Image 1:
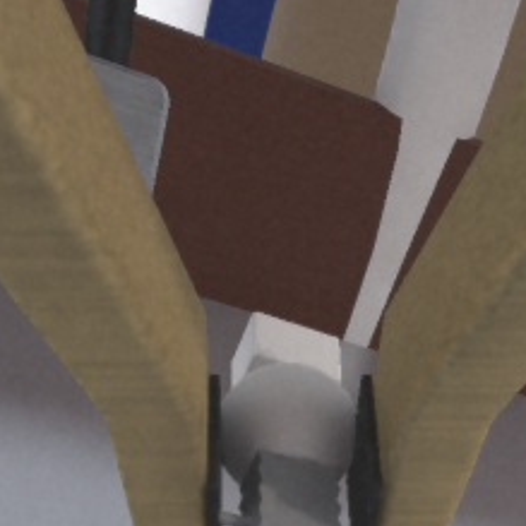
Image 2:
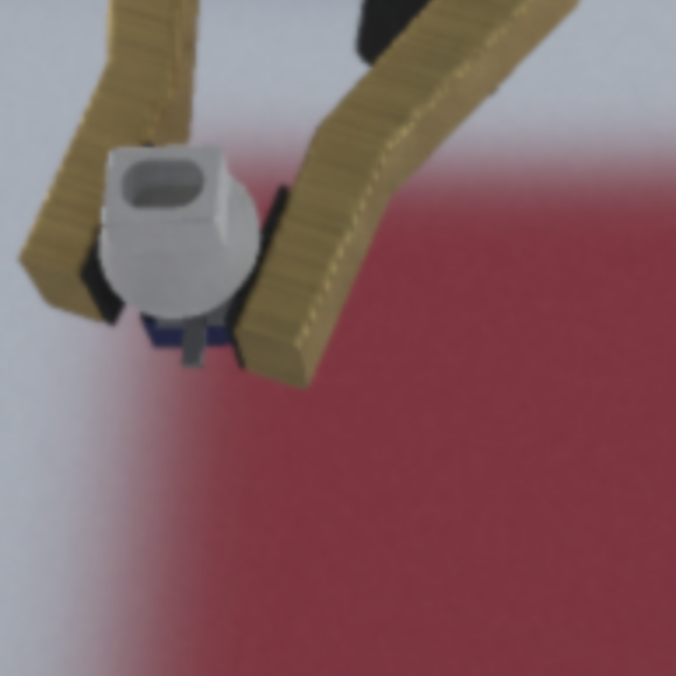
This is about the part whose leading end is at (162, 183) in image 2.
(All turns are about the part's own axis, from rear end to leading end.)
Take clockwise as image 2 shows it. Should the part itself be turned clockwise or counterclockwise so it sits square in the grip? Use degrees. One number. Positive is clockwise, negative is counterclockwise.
19.9
